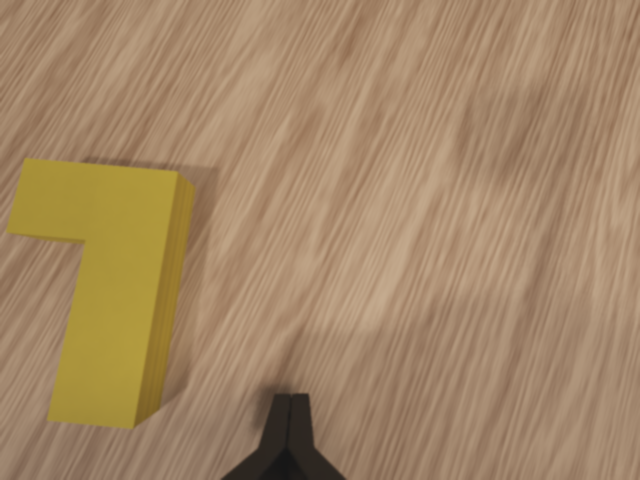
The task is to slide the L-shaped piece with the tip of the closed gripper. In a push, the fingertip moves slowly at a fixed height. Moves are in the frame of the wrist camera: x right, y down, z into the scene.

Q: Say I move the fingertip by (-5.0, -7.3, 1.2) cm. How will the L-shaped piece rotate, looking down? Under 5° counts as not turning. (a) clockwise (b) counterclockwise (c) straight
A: b

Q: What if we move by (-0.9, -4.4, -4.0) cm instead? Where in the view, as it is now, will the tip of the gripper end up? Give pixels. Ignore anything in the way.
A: (241, 318)
